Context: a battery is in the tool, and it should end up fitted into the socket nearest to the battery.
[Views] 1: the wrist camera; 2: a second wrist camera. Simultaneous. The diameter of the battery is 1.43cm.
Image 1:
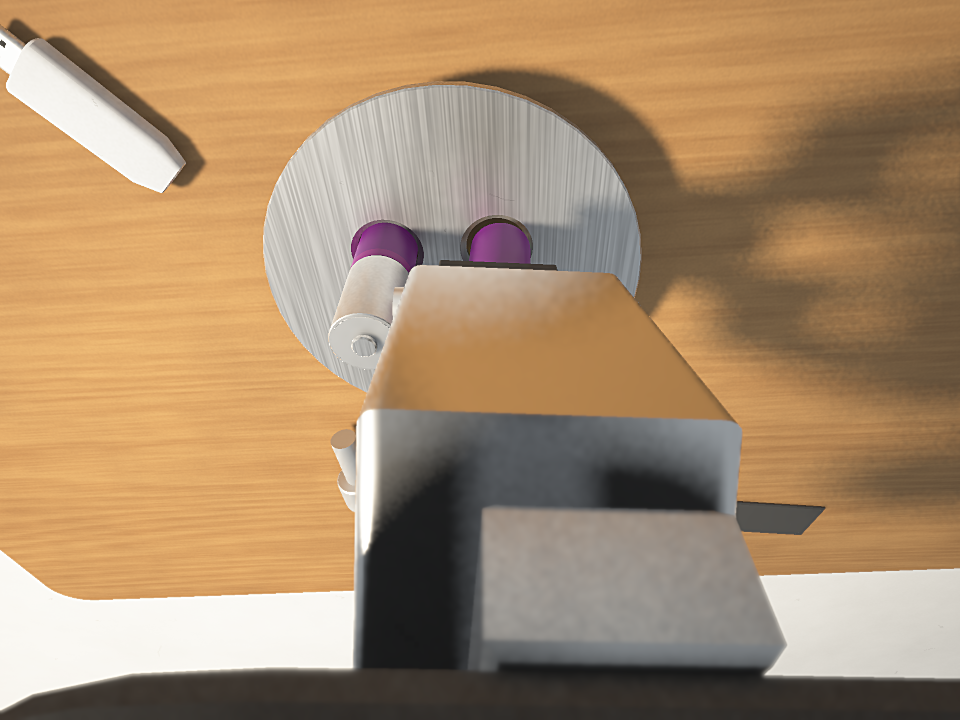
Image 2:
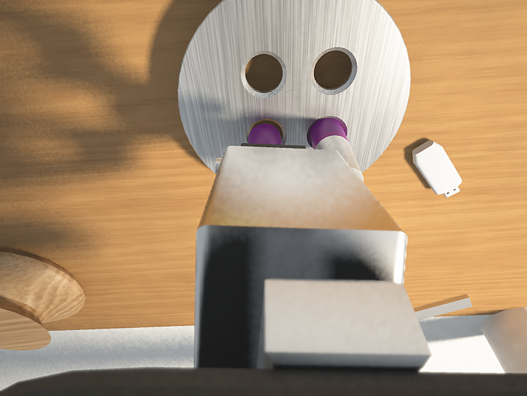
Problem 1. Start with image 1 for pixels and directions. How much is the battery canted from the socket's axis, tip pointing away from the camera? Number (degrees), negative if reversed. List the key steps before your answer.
Tip at x=500, y=249
10 mm back along its center line: x=499, y=271
If it were straight, that would be at x=502, y=271
The difference has a component of 0.1 px away from the camera
At about 3.77 px/mm, that's 0.1 / 3.77 = 0.0 mm
Its tail end leans asin(0.0 / 10) = 0° that way
Answer: 0
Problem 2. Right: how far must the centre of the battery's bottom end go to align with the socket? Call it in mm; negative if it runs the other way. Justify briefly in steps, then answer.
Tip at x=500, y=249, socket at x=496, y=248
Gap along the axis ≈ 0.6 mm
Pushed straight in, it lands at x=500, y=247
Its miss has a component of 4.1 px right
Scale that way ≈ 4.12 px/mm
Offset = 4.1 / 4.12 = 1.0 mm
Answer: -1.0
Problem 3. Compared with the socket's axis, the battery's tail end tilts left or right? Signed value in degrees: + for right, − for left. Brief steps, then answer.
Tip at x=500, y=249
10 mm back along its center line: x=499, y=271
If it were straight, that would be at x=502, y=271
The difference has a component of 2.9 px left
At about 4.39 px/mm, that's 2.9 / 4.39 = 0.7 mm
Its tail end leans asin(0.7 / 10) = 4° that way, so its tip points right
Answer: -4
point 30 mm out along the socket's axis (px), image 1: x=500, y=323
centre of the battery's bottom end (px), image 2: x=264, y=138
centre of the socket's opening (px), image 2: x=266, y=137
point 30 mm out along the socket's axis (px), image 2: x=267, y=178
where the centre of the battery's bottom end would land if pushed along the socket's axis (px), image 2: x=264, y=137
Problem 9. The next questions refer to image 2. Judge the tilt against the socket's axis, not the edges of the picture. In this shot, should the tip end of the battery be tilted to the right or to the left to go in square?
It should be tilted to the right.
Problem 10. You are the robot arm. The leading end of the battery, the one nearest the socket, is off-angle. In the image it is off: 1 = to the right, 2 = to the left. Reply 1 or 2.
2
